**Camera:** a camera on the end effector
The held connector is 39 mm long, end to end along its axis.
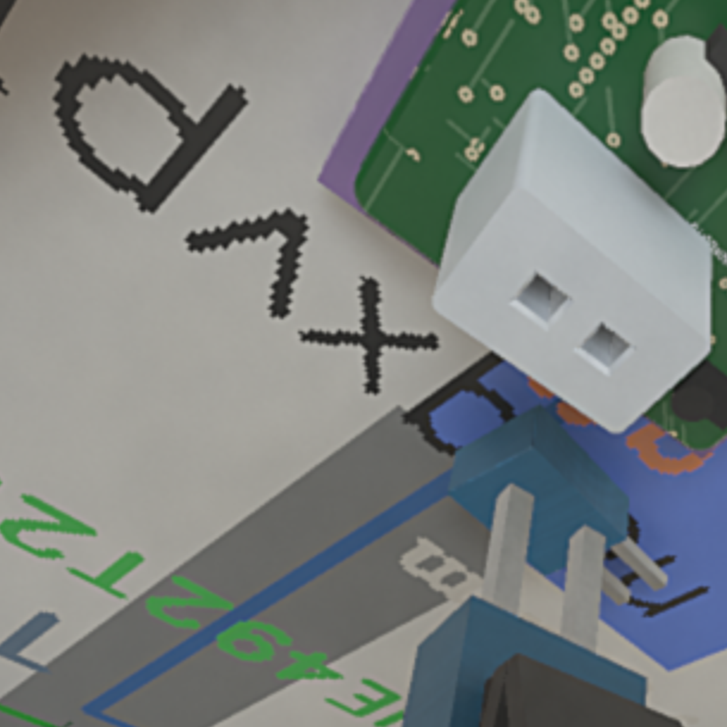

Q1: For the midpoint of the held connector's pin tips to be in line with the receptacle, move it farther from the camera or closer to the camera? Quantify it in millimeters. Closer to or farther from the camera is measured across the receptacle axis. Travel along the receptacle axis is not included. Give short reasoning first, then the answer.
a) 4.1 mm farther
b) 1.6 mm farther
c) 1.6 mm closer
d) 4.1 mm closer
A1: Tip at [552, 517], receptacle at [574, 326]
Gap along the axis ≈ 22.1 mm
Pushed straight in, it lands at [571, 360]
Its miss has a component of 34.1 px farther from the camera
Scale that way ≈ 8.32 px/mm
Offset = 34.1 / 8.32 = 4.1 mm
Answer: d
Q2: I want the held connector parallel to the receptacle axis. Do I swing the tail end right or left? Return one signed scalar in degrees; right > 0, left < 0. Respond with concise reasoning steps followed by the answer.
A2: Tip at [552, 517]
10 mm back along its center line: [542, 603]
If it were straight, that would be at [542, 603]
The difference has a component of 0.0 px right
At about 11.58 px/mm, that's 0.0 / 11.58 = 0.0 mm
Its tail end leans asin(0.0 / 10) = 0° that way
Answer: 0
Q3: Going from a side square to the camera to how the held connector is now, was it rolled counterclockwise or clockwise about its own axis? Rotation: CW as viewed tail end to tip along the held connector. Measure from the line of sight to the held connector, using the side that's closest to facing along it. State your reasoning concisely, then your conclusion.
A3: Across its tip, its midline runs from [504, 490] to [598, 543]
Square to the camera, that would run from [496, 508] to [608, 526]
So it's rolled about 29° clockwise
Answer: clockwise
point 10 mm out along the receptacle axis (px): [565, 393]
